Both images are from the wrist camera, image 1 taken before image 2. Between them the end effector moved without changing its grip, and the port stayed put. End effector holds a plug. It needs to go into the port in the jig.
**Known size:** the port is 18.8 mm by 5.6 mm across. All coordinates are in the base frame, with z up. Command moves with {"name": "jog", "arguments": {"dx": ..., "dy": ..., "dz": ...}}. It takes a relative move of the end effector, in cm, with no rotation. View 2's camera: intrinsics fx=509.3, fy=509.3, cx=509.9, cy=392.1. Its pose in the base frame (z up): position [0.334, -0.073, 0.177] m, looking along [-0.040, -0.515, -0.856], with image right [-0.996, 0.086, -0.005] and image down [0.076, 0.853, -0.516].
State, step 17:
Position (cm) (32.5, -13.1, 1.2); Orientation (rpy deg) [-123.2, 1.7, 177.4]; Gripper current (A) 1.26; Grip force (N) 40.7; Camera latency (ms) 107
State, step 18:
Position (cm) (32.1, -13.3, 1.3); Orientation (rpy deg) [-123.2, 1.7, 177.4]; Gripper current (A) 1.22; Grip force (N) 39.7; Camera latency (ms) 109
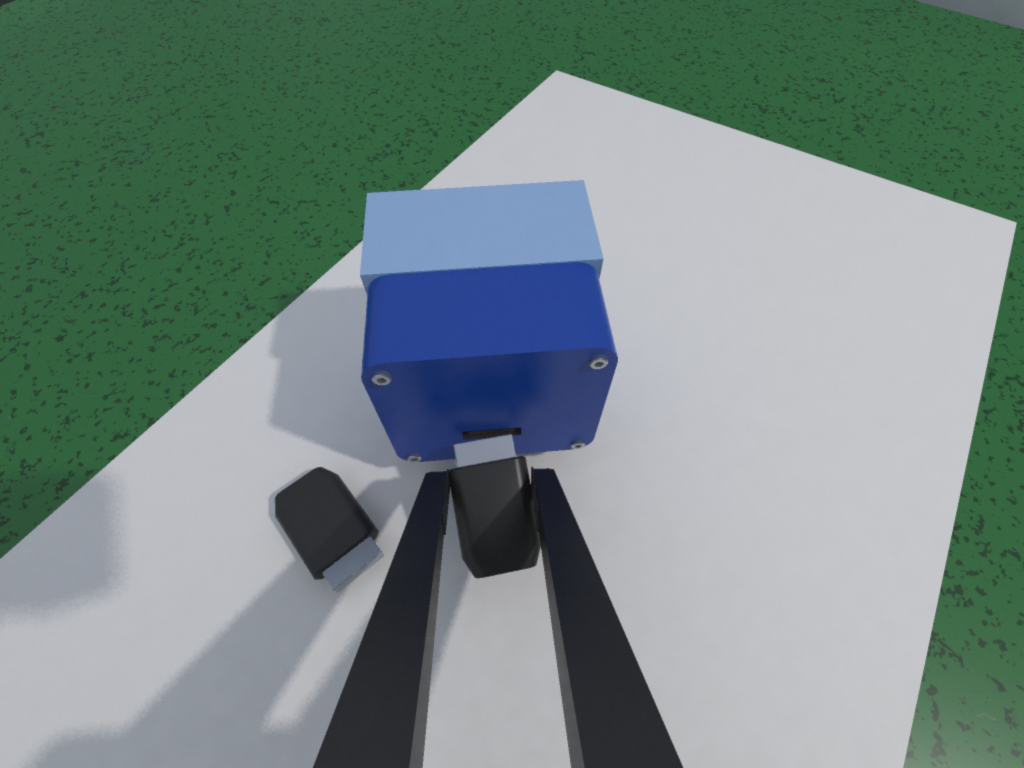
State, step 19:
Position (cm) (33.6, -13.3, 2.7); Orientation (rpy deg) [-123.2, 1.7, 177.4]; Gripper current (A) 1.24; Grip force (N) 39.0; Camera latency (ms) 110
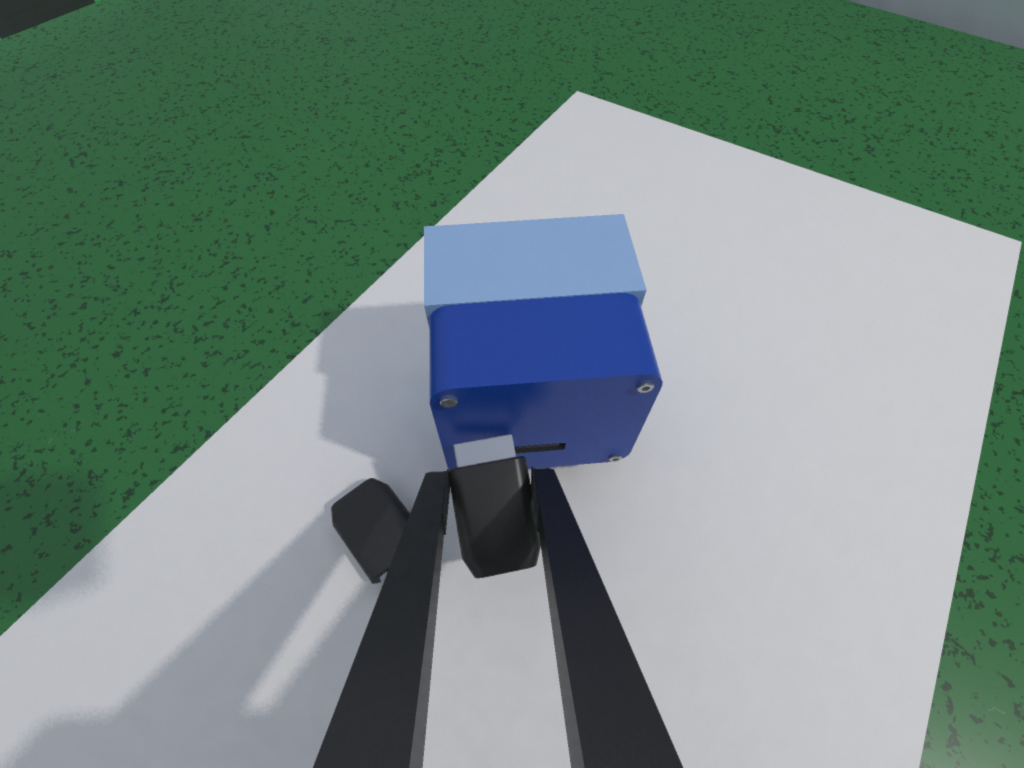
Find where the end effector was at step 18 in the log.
(32.1, -13.3, 1.3)

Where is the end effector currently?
(33.6, -13.3, 2.7)
